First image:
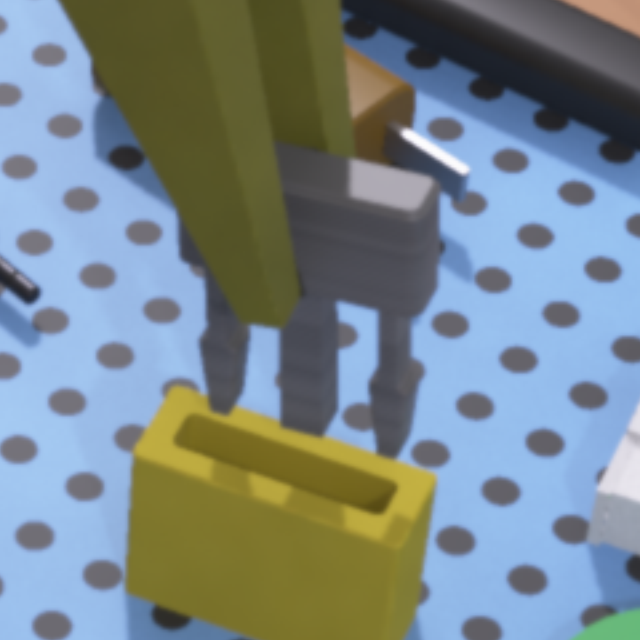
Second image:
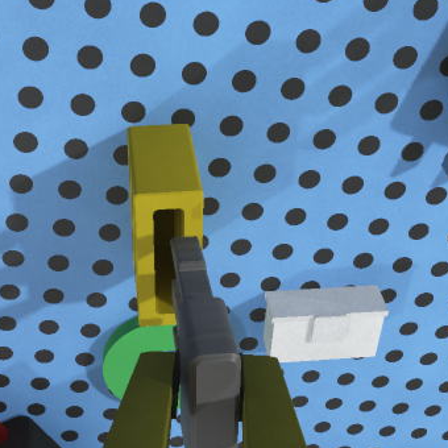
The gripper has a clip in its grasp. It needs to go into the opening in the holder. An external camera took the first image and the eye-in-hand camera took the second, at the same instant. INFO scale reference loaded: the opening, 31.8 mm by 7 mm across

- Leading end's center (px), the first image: (309, 421)
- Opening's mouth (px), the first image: (284, 463)
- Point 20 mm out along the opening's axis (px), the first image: (295, 363)
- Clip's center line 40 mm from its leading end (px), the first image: (306, 198)
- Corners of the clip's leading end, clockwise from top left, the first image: (225, 383), (412, 431), (396, 460), (208, 411)
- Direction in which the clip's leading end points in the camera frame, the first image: [0.10, 0.69, 0.72]
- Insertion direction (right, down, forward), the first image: [0.02, 0.64, 0.77]
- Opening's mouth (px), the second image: (169, 264)
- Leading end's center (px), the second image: (184, 288)
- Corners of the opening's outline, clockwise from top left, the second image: (152, 209), (184, 208), (184, 312), (155, 314)
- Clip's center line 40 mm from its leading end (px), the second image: (210, 409)
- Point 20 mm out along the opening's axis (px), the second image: (177, 323)
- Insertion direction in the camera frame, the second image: [-0.10, -0.64, 0.76]
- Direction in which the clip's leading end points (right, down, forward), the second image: [-0.12, -0.55, 0.82]
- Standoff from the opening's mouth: 6.5 mm
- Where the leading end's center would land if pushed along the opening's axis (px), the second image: (182, 269)
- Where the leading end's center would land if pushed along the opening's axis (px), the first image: (306, 453)
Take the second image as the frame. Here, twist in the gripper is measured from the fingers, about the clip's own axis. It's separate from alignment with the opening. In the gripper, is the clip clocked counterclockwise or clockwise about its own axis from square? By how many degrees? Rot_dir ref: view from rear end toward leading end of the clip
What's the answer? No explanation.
Counterclockwise, 1°
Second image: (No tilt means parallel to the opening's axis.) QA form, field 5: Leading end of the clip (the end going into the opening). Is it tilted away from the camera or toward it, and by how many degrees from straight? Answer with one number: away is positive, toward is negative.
6°
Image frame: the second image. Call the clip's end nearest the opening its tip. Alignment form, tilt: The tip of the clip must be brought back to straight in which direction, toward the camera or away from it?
The tip must be brought back 6° toward the camera.
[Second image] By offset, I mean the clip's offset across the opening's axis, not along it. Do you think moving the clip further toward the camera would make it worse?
No
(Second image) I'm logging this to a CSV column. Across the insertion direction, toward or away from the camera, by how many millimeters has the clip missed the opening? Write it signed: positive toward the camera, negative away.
-2.3
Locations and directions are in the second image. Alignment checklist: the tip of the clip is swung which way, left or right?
left
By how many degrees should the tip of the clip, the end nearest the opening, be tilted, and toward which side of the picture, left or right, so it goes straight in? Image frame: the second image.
2° to the right
